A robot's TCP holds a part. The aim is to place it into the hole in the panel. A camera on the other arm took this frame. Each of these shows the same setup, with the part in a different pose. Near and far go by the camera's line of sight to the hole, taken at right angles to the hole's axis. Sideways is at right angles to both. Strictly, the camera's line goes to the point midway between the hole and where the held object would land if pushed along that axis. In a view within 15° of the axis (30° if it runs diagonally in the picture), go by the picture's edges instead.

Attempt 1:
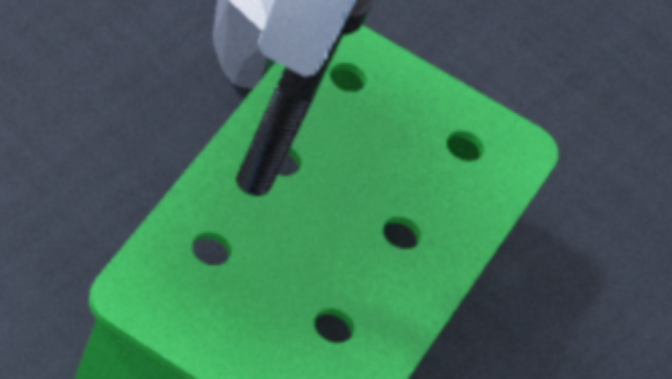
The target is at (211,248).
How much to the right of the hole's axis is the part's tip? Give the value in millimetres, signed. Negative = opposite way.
1.6

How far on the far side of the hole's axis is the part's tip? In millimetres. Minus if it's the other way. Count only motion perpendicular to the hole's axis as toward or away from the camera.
-0.4

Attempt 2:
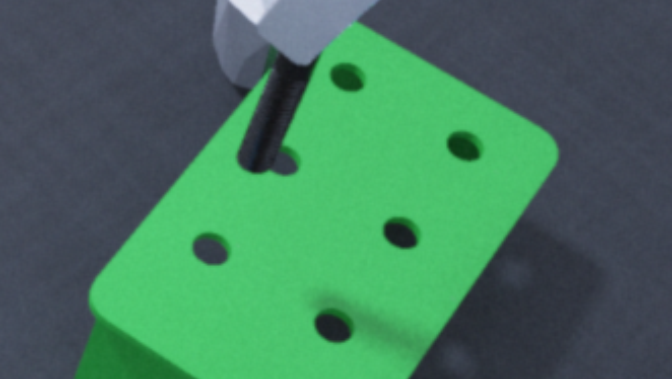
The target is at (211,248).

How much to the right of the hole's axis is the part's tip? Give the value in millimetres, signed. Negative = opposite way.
0.3

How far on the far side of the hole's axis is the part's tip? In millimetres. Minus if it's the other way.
0.0

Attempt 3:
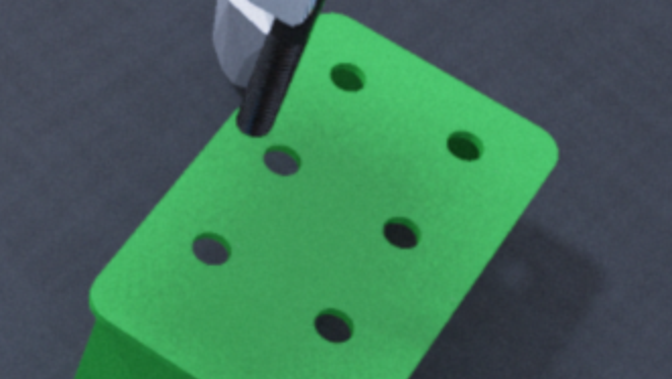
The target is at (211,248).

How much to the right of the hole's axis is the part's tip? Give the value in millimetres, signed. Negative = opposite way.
-2.2

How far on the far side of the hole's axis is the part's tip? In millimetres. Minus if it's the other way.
2.4

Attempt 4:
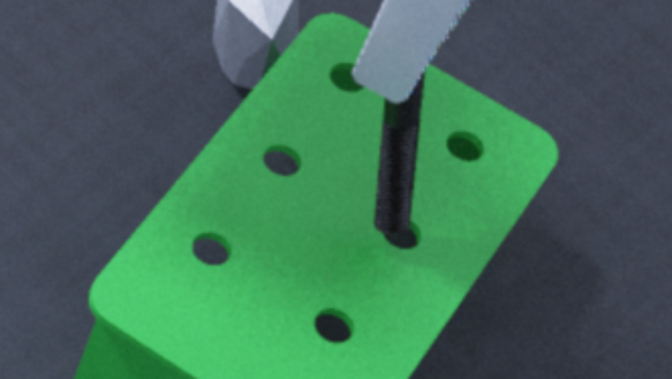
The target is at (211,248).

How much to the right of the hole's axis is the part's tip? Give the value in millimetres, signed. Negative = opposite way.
24.5

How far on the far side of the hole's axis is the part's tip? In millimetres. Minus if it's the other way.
17.7

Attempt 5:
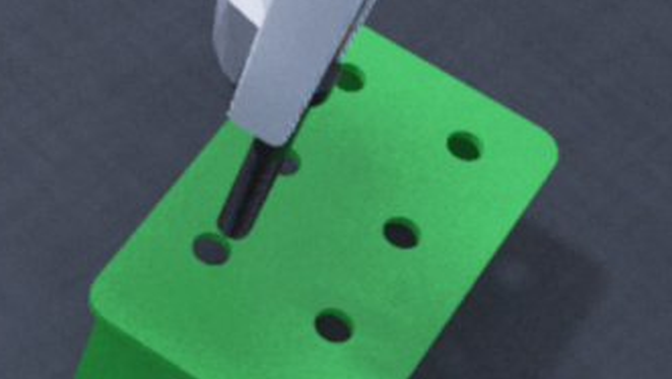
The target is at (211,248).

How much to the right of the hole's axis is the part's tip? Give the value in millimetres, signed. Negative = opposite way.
1.7

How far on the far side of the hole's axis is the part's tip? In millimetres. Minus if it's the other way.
-0.4

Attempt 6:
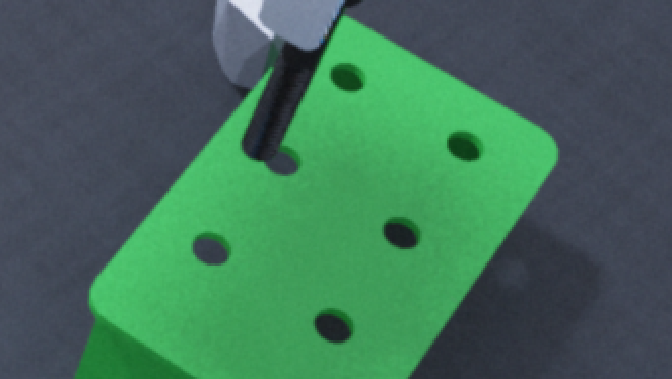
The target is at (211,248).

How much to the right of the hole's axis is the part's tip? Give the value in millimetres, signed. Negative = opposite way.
0.0

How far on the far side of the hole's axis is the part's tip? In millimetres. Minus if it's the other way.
0.0

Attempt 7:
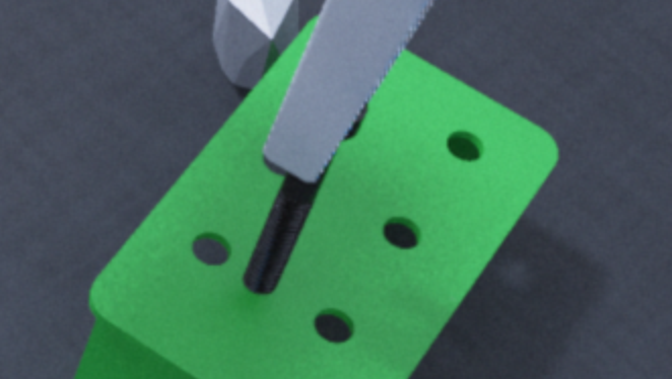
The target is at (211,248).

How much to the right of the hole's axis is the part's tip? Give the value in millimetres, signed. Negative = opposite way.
9.6

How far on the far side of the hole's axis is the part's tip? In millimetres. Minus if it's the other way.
-4.2

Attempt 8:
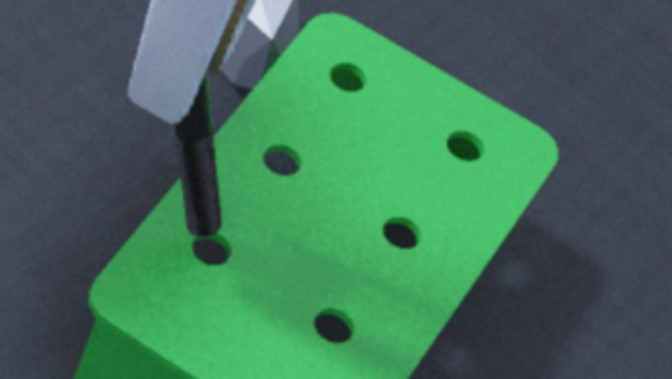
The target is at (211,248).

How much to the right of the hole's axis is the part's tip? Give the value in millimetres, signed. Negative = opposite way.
-2.7

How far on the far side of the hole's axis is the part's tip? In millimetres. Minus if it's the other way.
0.4
